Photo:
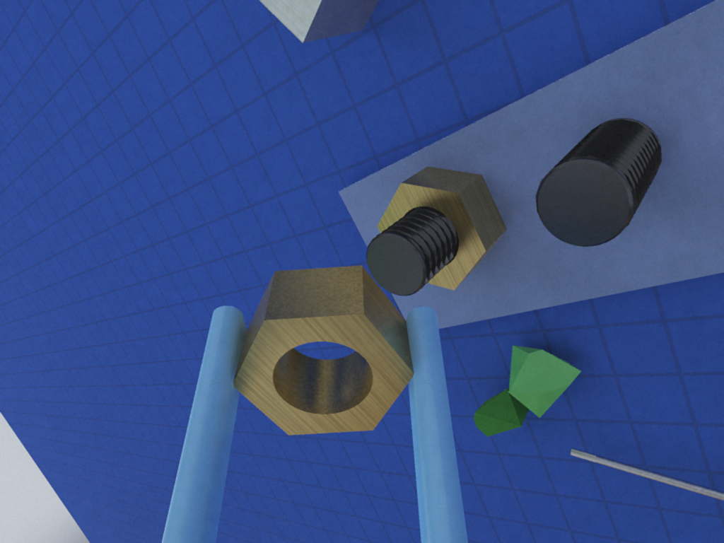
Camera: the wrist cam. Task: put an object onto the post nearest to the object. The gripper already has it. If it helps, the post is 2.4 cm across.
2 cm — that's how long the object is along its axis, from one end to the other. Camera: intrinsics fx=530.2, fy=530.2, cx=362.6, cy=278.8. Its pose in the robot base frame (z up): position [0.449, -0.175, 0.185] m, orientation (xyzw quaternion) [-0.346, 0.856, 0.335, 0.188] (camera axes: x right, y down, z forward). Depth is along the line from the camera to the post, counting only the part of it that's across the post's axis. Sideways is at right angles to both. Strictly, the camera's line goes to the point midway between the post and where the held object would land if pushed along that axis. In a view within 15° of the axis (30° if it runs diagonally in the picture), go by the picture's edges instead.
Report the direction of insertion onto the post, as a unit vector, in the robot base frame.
[0.00, 0.00, -1.00]

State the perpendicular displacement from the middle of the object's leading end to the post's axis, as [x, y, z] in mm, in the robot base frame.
[1.1, 3.1, 0.0]

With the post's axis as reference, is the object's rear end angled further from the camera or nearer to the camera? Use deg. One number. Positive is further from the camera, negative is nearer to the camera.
-23

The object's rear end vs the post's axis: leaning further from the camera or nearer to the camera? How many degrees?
23° nearer

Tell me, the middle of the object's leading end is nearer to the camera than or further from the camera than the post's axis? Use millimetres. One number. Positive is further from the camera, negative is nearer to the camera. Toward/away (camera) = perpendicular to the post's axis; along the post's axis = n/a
-3.2

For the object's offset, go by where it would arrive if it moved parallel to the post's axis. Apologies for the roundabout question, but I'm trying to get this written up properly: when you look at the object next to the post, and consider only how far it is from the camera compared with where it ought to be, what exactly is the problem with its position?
It's too close to the camera

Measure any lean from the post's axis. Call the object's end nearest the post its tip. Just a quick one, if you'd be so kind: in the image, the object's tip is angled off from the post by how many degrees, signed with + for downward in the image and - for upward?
-27°

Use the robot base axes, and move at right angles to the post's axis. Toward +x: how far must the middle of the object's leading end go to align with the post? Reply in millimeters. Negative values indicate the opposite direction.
1.1

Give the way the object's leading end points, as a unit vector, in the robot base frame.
[0.49, 0.30, -0.82]
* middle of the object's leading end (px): [326, 326]
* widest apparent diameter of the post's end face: 65 px
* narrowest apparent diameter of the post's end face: 48 px
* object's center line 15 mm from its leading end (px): [324, 364]
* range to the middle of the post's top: 17.7 cm
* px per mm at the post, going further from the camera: 2.2
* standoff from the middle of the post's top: 40.8 mm
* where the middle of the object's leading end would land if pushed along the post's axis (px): [401, 263]
